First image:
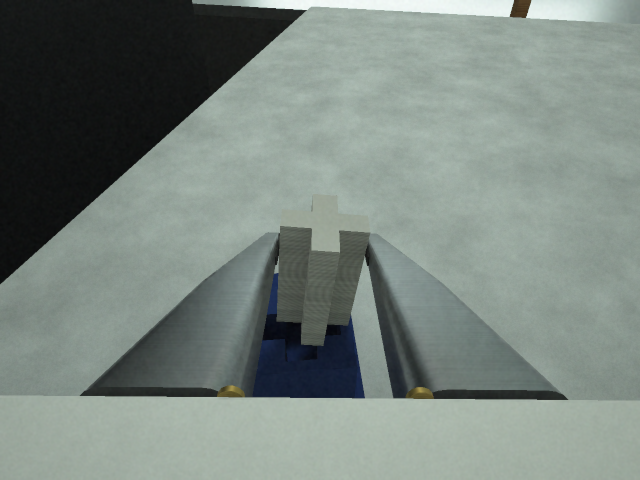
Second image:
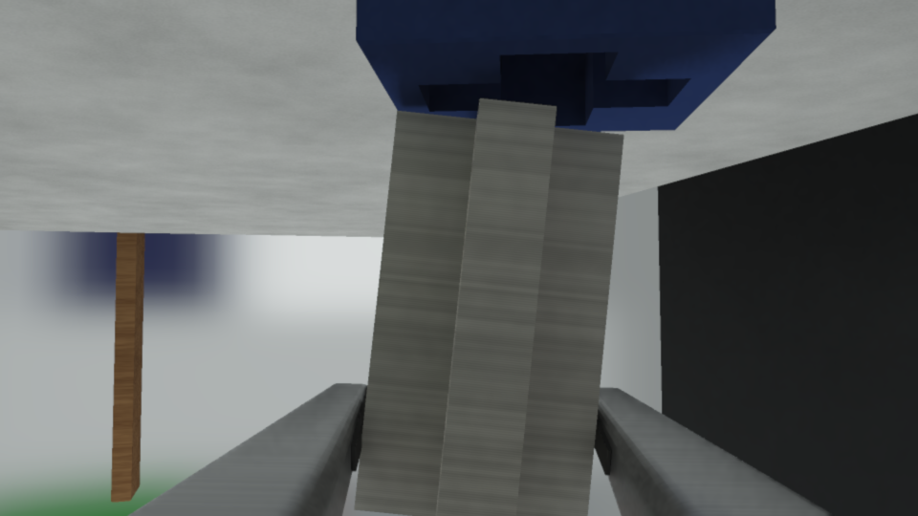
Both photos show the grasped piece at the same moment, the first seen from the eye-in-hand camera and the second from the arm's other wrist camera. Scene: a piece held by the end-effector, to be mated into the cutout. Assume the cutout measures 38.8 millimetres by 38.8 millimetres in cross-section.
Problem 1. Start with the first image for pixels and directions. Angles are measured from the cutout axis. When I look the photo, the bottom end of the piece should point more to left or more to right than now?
right

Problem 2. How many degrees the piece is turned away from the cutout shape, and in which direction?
5° clockwise

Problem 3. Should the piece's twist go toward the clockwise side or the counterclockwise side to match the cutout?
counterclockwise

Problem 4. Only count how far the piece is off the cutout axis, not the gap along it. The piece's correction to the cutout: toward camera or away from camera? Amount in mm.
Toward camera, 2.0 mm.

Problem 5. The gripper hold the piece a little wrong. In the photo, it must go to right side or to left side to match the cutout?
Left side
